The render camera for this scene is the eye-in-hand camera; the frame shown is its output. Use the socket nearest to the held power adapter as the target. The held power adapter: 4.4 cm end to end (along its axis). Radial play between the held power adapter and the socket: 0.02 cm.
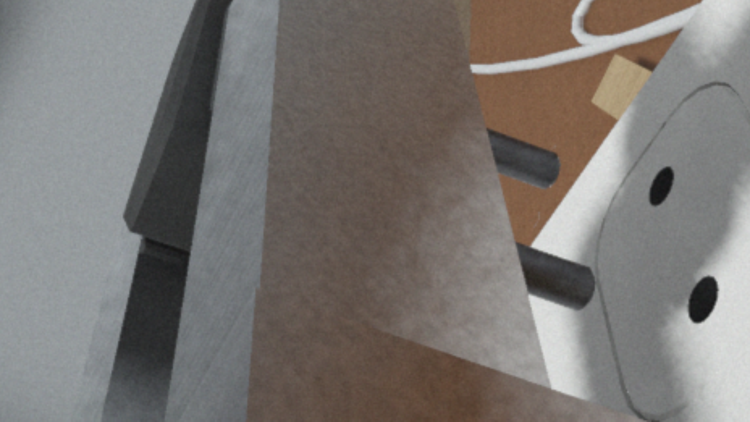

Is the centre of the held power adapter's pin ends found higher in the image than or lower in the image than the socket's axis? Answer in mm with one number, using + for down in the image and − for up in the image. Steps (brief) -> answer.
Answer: Tip at (568, 226), socket at (680, 238)
Gap along the axis ≈ 10.9 mm
Pushed straight in, it lands at (658, 267)
Its miss has a component of 35.2 px down in the image
Scale that way ≈ 9.55 px/mm
Offset = 35.2 / 9.55 = 3.7 mm
=> 3.7
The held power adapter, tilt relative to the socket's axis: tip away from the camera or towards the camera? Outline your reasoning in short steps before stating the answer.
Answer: If it were straight, the held power adapter would be seen about 67° from end-on
It's seen about 65° from end-on
Its back end leans 67 - 65 = 2° towards the camera, so its tip points away from the camera
=> Away
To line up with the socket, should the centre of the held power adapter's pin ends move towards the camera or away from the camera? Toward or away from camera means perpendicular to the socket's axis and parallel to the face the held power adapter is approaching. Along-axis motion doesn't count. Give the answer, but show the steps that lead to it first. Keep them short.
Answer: Tip at (568, 226), socket at (680, 238)
Gap along the axis ≈ 10.9 mm
Pushed straight in, it lands at (658, 267)
Its miss has a component of 9.6 px away from the camera
Scale that way ≈ 4.78 px/mm
Offset = 9.6 / 4.78 = 2.0 mm
=> Towards
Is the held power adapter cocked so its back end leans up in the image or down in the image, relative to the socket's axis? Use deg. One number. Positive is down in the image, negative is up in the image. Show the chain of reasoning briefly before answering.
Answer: Tip at (568, 226)
30 mm back along its center line: (302, 133)
If it were straight, that would be at (310, 110)
The difference has a component of 23.7 px down in the image
At about 9.96 px/mm, that's 23.7 / 9.96 = 2.4 mm
Its back end leans asin(2.4 / 30) = 5° that way, so its tip points up in the image
=> 5
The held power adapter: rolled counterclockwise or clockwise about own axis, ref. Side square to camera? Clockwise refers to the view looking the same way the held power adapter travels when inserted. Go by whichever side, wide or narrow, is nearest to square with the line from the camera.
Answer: Clockwise
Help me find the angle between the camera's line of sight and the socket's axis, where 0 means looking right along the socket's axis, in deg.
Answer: 62°
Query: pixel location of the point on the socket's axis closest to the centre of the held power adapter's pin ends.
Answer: (589, 196)
